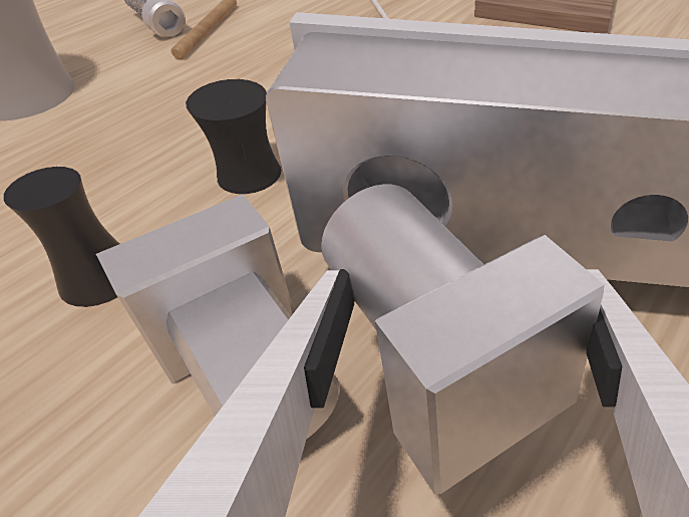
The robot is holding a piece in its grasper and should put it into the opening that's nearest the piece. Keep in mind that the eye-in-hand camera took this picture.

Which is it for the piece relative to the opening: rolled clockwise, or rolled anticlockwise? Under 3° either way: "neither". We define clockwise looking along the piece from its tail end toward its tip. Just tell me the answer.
neither
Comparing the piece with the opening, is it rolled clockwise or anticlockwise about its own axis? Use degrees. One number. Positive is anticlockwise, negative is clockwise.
+1
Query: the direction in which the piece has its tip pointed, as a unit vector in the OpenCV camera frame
[-0.57, -0.57, 0.59]
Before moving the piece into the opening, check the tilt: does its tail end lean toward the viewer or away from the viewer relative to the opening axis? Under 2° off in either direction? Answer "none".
toward
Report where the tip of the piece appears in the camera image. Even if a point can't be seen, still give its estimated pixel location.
[370, 229]
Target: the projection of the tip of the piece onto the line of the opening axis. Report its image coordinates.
[387, 239]
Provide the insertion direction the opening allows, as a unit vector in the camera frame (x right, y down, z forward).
[0.11, -0.71, 0.69]
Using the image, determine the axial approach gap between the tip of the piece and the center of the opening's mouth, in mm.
15 mm
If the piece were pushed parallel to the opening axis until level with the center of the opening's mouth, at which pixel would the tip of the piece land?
[381, 192]
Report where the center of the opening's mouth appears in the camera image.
[397, 201]
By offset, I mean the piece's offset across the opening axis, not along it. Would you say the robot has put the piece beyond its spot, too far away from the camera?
No
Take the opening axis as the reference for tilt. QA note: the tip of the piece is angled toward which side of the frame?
Left
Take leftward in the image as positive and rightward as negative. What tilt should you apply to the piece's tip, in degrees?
-38°
